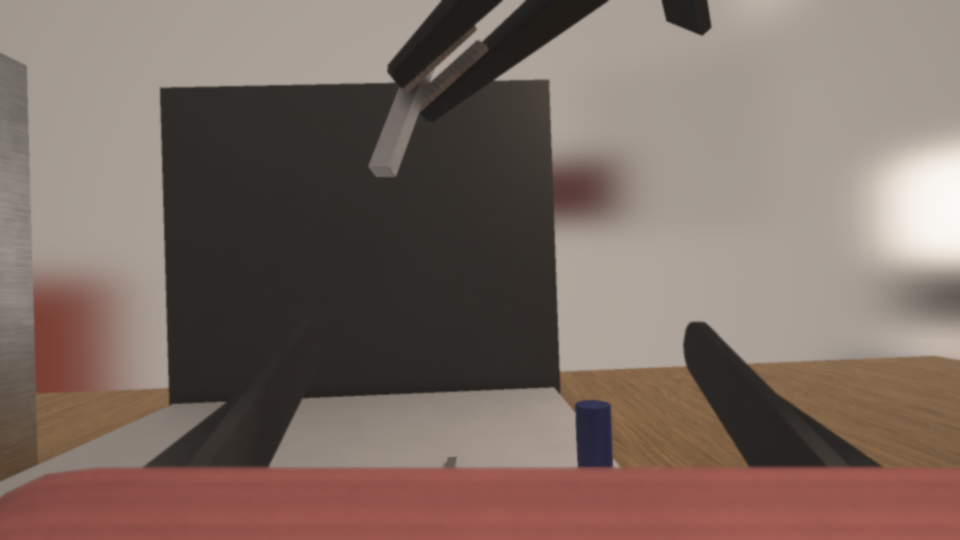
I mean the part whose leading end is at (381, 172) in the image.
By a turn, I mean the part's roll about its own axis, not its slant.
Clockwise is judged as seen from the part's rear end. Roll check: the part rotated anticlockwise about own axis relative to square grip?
yes

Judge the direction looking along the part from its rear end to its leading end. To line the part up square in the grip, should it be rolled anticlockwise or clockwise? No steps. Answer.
clockwise

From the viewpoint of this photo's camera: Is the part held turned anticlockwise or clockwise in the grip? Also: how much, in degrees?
10° clockwise
